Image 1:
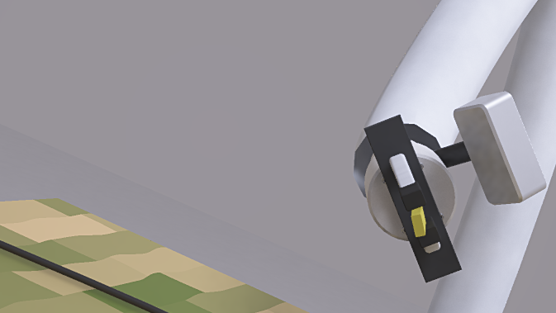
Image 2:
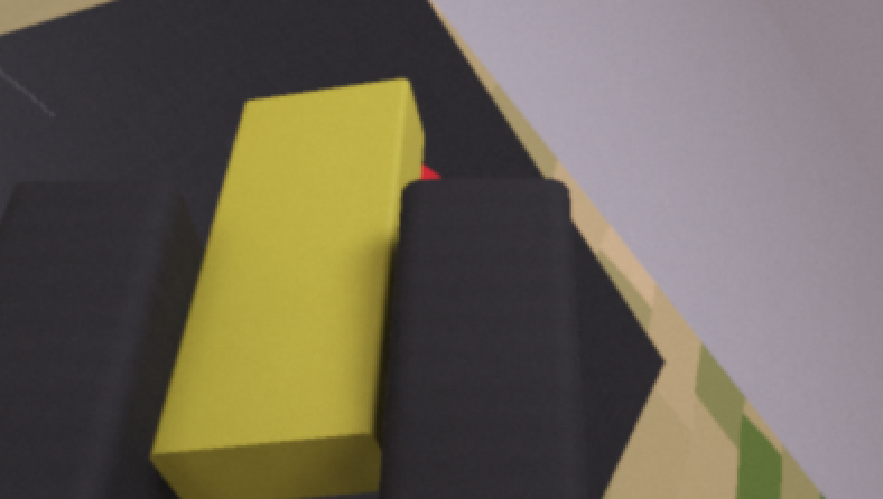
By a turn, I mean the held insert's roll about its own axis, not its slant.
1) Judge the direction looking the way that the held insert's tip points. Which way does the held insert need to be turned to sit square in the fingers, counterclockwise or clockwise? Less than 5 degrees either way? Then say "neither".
clockwise
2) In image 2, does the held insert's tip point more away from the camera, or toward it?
away
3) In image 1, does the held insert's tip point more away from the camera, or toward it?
toward
